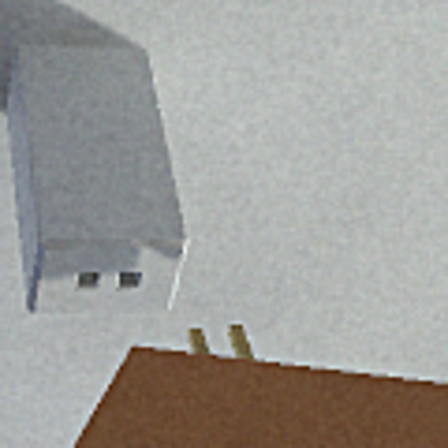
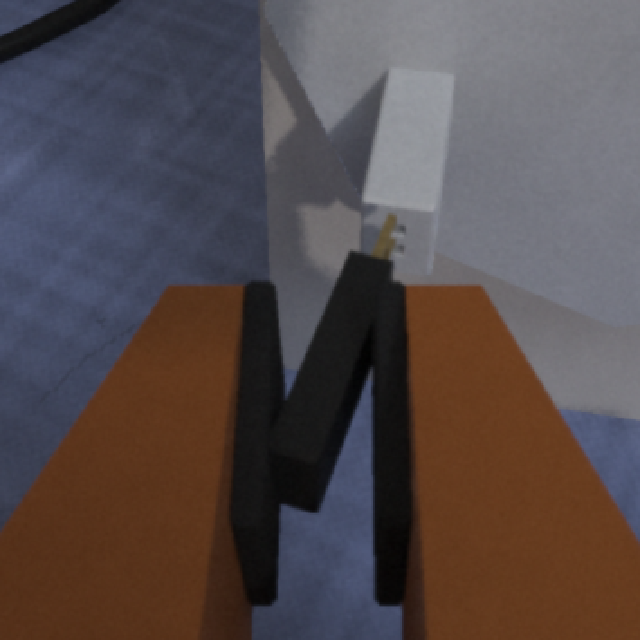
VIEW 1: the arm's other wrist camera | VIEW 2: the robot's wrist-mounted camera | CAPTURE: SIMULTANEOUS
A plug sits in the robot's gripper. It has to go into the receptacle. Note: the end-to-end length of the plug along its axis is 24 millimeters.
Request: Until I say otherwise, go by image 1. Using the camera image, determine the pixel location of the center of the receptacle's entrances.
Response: (108,281)
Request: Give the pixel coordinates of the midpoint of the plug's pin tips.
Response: (214,331)
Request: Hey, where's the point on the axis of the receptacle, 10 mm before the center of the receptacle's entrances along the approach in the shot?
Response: (129,416)
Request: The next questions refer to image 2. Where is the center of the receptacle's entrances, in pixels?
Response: (396,240)
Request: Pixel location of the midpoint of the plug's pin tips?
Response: (391,229)
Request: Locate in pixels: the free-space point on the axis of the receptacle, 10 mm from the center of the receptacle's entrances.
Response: (380,332)
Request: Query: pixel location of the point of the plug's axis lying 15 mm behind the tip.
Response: (335,371)
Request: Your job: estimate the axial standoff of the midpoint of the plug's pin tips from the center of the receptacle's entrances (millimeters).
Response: 4.2
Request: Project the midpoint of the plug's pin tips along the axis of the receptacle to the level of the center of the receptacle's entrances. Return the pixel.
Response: (398,192)
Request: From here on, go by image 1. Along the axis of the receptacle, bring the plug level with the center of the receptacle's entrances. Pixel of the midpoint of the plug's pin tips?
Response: (203,278)
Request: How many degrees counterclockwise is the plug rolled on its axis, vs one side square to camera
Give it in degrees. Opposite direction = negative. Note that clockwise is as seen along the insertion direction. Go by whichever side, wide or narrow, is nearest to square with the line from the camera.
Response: -23
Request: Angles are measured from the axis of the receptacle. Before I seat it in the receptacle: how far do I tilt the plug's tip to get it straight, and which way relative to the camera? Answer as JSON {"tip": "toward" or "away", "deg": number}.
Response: {"tip": "toward", "deg": 7}
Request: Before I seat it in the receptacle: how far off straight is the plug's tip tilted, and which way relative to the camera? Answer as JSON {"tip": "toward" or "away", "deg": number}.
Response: {"tip": "away", "deg": 7}
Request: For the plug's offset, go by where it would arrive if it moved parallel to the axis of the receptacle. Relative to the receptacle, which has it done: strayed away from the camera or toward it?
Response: away
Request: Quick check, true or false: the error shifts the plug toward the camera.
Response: False
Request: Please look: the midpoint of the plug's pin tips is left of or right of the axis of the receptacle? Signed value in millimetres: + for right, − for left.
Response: +5.8
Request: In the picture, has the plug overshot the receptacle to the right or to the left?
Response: It has overshot to the right.
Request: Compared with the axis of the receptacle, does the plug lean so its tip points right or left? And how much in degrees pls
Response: 5 degrees left
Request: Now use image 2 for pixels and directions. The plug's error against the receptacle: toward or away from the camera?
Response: Toward
